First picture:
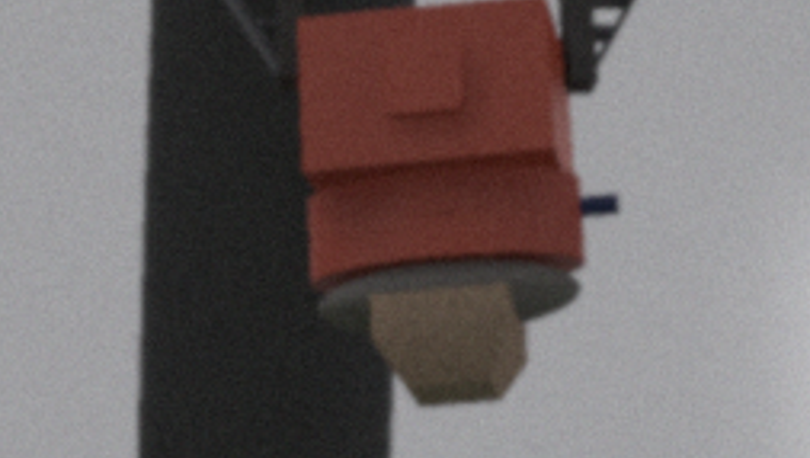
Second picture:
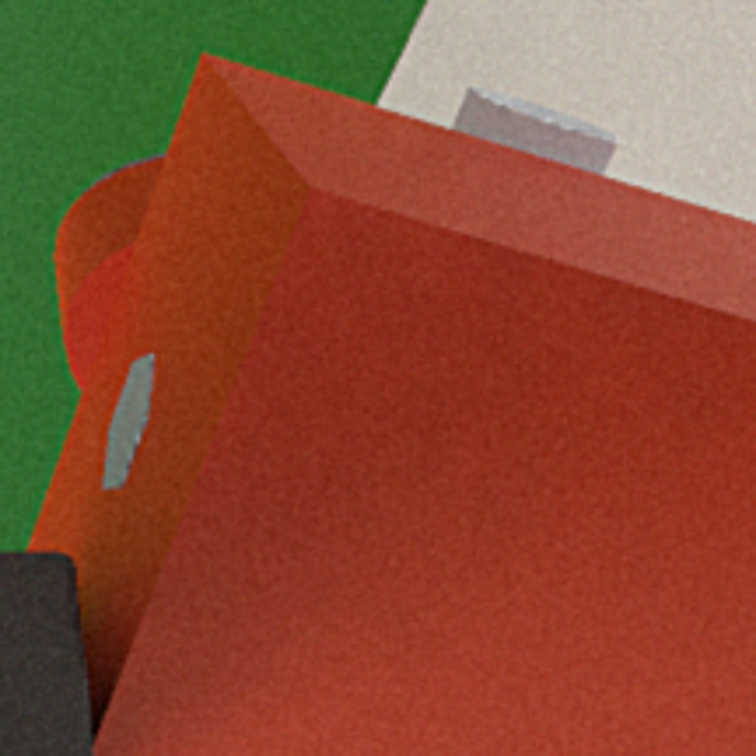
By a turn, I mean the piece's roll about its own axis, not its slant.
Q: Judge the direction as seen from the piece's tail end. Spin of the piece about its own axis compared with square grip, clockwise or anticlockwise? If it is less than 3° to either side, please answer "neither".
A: Clockwise
